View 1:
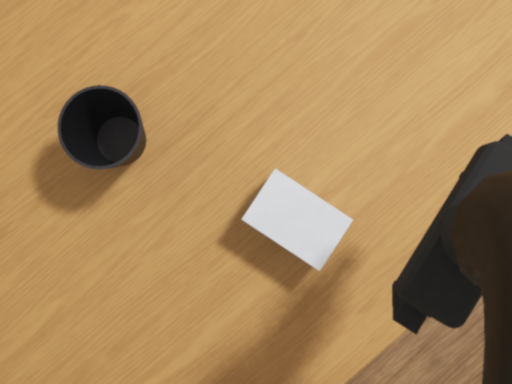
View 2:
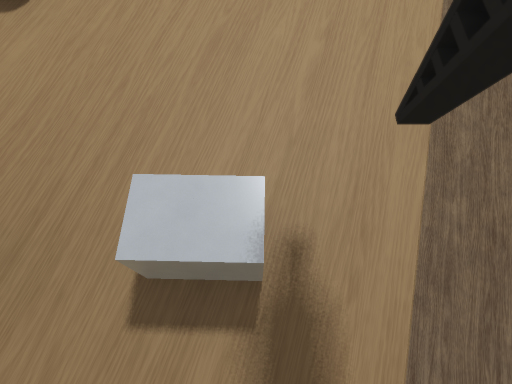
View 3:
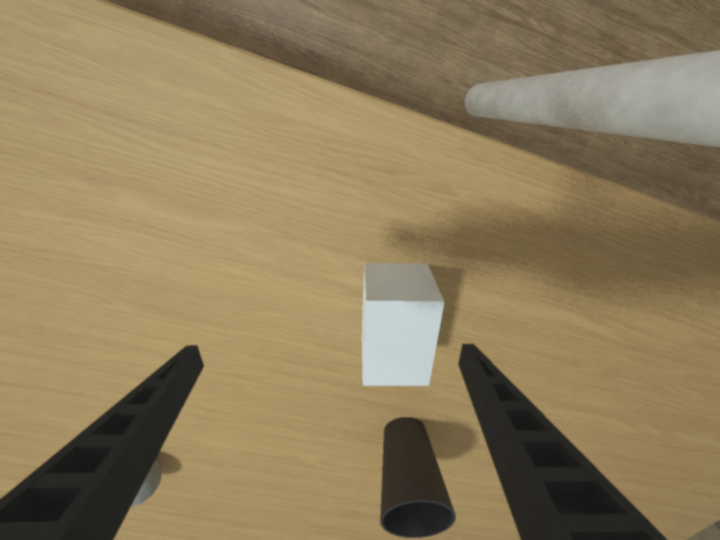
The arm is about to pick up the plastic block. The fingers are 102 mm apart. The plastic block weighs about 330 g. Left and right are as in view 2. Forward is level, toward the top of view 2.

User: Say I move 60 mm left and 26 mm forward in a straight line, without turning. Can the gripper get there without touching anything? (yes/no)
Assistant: yes
